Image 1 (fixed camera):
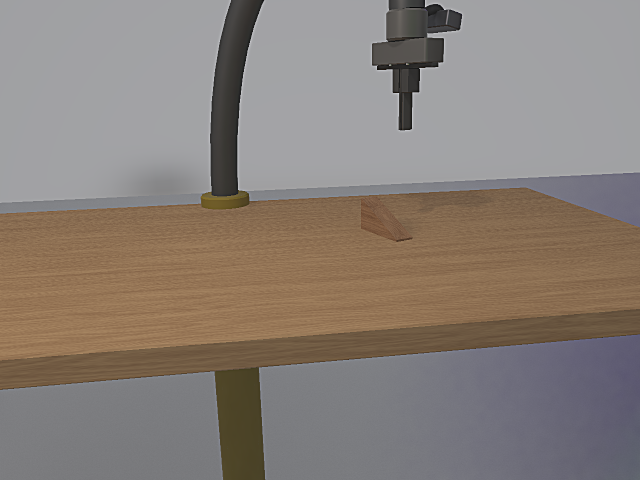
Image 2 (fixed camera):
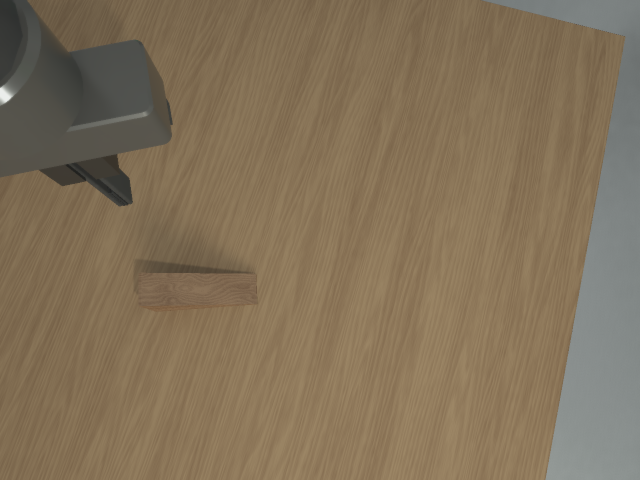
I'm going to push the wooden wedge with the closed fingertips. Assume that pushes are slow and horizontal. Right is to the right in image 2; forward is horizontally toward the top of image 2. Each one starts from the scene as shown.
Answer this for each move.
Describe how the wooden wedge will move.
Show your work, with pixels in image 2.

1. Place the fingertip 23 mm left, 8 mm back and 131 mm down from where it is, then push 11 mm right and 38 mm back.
Center of mass: (187, 291)
Path: (150, 247) to (159, 288)
Looking along the push, its line passes 23 mm right of the center of mass.
Pushing on the right turns it counterclockwise.
Answer: It slides, and turns counterclockwise by about 20° (seen from above).

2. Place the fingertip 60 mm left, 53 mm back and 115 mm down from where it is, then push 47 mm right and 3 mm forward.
Center of mass: (187, 291)
Path: (97, 295) to (152, 291)
The line of the push goes through the center of mass.
That leaves almost no lever to turn it.
Answer: It slides along with almost no turn.
